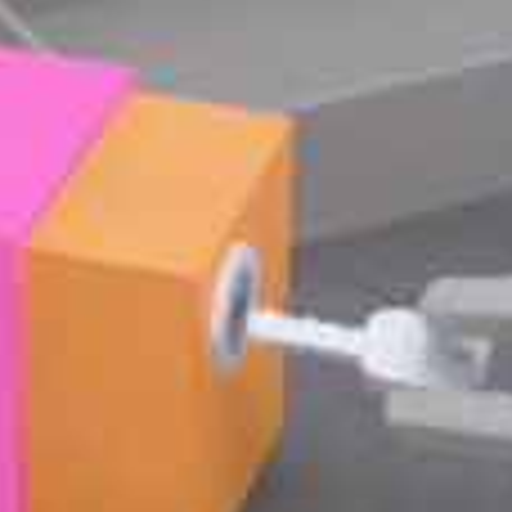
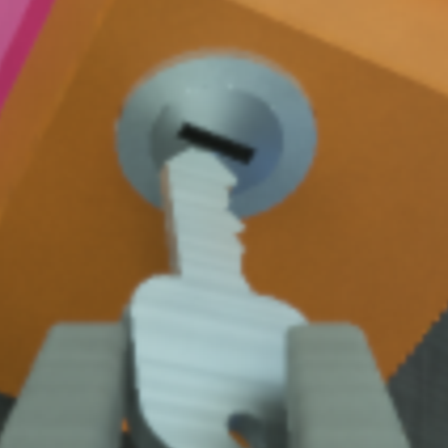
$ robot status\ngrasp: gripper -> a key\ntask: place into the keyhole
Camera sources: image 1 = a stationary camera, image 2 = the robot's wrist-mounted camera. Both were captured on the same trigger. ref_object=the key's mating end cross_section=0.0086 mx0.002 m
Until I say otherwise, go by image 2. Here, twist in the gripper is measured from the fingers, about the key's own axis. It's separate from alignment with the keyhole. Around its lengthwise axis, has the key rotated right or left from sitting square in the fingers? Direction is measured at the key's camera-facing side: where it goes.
Right
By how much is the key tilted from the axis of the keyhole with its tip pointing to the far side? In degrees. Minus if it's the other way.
-9.3
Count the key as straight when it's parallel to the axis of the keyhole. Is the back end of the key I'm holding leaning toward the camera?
No.
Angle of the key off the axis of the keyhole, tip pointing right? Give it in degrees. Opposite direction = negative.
-4.0
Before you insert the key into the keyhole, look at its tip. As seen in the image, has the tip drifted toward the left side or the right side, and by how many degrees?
The left side, 4.0 degrees
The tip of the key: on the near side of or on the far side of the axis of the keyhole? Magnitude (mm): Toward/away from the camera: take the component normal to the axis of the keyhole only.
Far side, 0.1 mm
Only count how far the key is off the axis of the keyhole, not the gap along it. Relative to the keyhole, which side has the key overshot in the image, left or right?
Left
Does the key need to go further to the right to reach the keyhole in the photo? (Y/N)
Y
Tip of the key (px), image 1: [248, 323]
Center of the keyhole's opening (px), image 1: [238, 309]
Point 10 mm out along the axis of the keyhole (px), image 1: [296, 320]
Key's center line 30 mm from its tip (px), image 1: [427, 357]
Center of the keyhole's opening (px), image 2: [216, 143]
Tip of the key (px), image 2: [197, 157]
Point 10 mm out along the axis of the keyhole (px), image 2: [220, 199]
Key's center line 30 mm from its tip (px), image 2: [231, 387]
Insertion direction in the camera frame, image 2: [-0.04, -0.59, 0.80]
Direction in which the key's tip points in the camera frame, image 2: [-0.12, -0.71, 0.69]
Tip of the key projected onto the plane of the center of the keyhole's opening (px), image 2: [197, 145]
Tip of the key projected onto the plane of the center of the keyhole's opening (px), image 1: [235, 321]
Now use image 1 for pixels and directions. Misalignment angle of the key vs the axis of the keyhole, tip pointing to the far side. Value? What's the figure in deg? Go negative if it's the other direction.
-10.1
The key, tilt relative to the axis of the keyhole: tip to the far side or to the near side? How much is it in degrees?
Near side, 10.1°
